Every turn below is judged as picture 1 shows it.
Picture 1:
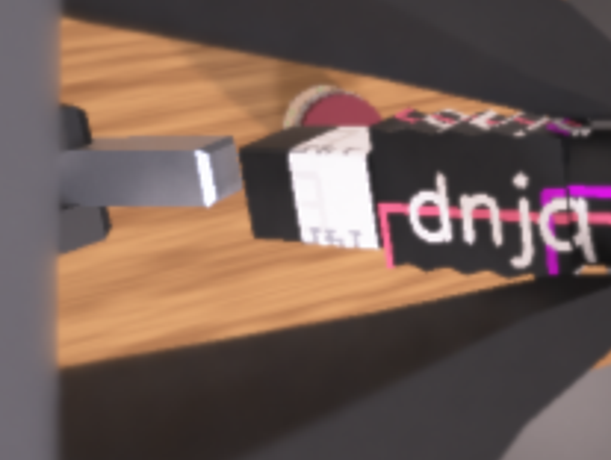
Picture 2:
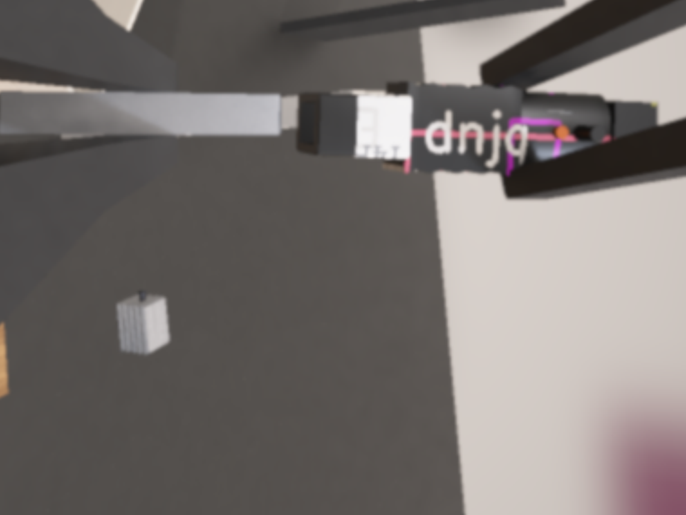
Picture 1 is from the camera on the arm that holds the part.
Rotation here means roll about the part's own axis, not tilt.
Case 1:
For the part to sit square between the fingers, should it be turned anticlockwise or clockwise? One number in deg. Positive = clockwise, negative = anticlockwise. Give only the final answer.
18
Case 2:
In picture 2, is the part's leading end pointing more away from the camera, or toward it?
Toward
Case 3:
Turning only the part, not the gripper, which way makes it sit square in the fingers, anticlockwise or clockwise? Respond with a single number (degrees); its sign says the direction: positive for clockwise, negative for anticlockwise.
18
